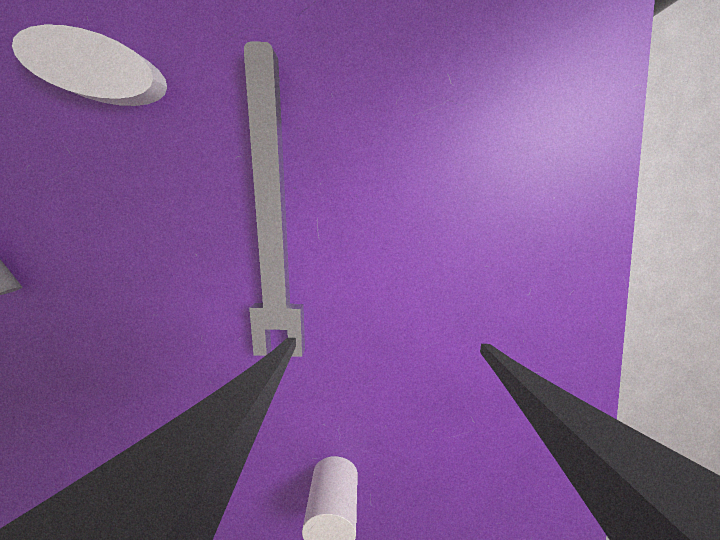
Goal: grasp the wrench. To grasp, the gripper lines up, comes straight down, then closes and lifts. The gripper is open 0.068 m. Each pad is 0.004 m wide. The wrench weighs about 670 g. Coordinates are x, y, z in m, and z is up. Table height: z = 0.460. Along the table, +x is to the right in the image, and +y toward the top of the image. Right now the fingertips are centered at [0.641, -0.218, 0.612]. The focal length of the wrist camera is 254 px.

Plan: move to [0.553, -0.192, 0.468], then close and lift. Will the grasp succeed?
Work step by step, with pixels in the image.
Open fingertips: [239, 233] and [314, 235]
Their height above the table: 0.008 m
Way in: clear.
The fingers overlap it by 0.005 m from their tips.
Width at the pads: 0.021 m
Once gripped, the pads press on it head-on.
Weight: about 670 g
Center of mass: [272, 234], 0.001 m horizontally from the middle of where it's gripped
The pads can hold that.
Answer: Yes

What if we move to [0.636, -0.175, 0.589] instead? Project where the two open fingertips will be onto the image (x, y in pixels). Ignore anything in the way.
[292, 221] and [456, 225]

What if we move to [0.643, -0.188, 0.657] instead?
[223, 315] and [630, 328]

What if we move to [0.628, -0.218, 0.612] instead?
[261, 341] and [445, 347]

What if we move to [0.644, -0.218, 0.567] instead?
[322, 299] and [448, 303]

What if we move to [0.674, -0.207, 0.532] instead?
[375, 265] and [478, 268]

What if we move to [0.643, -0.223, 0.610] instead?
[303, 348] and [481, 354]

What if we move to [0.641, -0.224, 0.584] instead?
[312, 321] and [452, 325]

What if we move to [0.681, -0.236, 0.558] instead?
[388, 322] and [504, 325]
